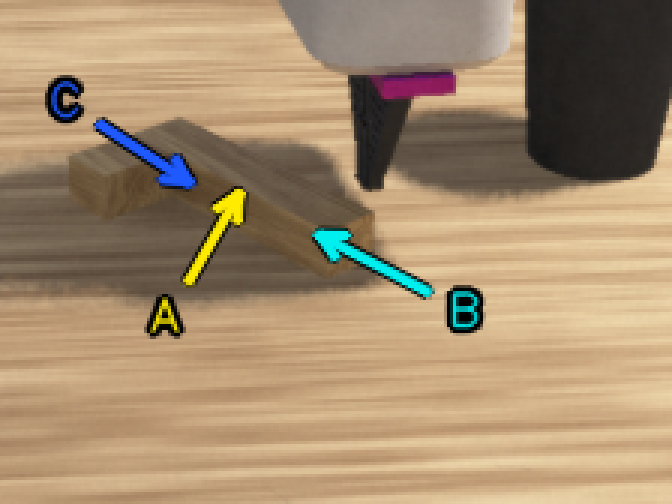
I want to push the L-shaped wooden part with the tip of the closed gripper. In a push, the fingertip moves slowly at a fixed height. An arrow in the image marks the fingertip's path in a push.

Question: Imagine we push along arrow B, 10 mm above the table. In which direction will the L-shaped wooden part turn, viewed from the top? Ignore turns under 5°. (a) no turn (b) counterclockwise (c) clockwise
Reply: a
